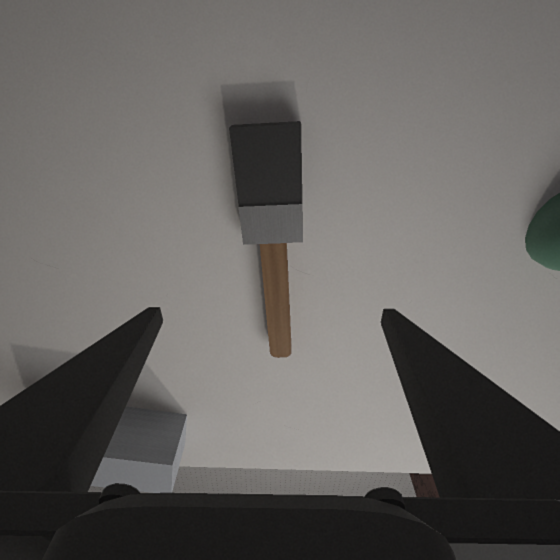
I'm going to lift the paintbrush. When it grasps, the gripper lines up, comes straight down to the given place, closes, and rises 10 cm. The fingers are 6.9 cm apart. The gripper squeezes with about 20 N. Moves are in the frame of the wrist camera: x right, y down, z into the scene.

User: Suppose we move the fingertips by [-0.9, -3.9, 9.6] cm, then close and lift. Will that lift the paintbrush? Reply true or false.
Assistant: false

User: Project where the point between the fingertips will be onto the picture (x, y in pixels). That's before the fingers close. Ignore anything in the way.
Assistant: [260, 233]
